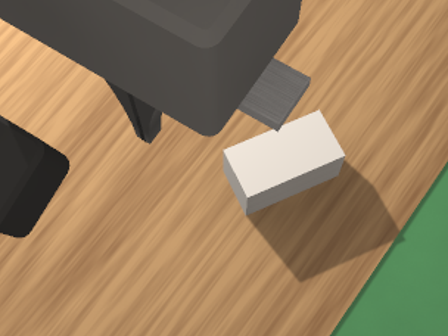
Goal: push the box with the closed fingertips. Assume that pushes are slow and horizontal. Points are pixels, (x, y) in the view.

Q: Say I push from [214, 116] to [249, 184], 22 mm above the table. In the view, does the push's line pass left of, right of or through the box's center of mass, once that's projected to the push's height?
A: Left of it

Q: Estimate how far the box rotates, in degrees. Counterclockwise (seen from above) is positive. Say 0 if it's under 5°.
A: 37
